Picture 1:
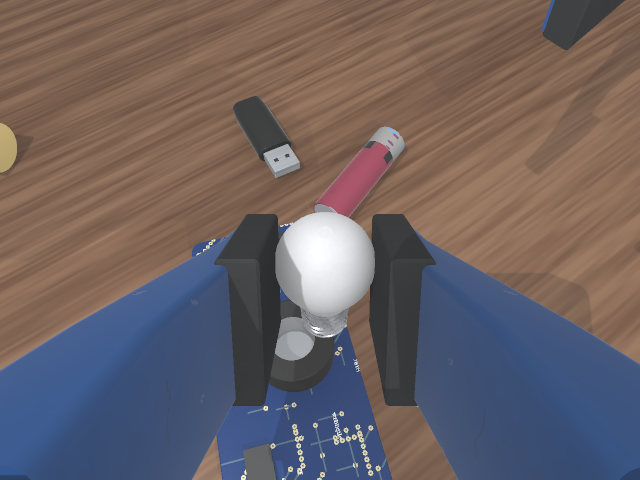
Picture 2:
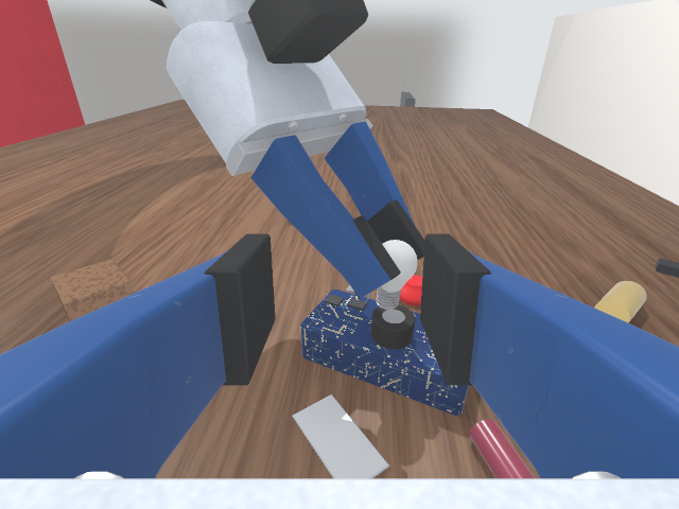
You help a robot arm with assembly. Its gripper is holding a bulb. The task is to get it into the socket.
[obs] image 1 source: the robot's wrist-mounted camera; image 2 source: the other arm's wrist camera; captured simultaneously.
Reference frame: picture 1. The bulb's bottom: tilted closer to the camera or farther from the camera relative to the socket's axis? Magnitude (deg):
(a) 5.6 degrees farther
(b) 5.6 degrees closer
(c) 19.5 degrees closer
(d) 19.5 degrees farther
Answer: b

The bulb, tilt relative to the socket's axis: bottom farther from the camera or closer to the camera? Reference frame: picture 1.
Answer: Closer

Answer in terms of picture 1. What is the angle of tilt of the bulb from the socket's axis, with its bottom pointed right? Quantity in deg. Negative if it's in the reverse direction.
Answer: -0.8
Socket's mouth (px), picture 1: (292, 338)
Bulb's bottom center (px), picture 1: (324, 317)
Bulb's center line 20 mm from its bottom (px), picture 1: (325, 276)
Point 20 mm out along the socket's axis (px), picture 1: (287, 311)
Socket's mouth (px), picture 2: (393, 316)
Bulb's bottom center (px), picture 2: (386, 302)
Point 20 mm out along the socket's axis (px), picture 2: (396, 286)
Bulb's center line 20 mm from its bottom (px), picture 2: (393, 271)
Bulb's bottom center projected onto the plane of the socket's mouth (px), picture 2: (384, 324)
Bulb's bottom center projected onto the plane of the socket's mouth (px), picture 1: (324, 336)
